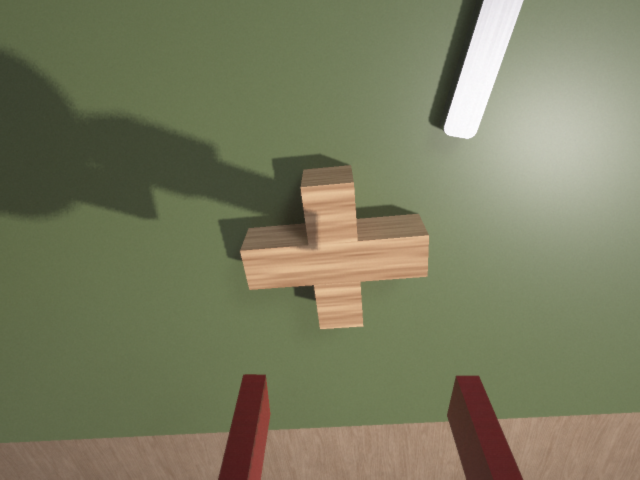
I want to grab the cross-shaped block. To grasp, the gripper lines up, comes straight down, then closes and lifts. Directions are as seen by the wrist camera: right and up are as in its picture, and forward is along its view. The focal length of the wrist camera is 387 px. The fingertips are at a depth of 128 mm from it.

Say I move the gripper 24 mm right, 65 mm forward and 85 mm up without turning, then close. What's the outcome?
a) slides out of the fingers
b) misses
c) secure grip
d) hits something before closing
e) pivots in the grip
d

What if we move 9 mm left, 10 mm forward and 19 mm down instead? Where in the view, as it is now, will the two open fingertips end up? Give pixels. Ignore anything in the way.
(247, 434) and (415, 435)

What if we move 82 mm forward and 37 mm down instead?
(288, 400) and (399, 401)

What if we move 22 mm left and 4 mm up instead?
(202, 381) and (383, 382)

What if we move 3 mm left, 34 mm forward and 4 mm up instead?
(271, 351) and (414, 352)

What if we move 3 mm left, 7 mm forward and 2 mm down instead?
(264, 390) and (436, 391)

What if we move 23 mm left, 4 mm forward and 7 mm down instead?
(204, 408) and (379, 410)
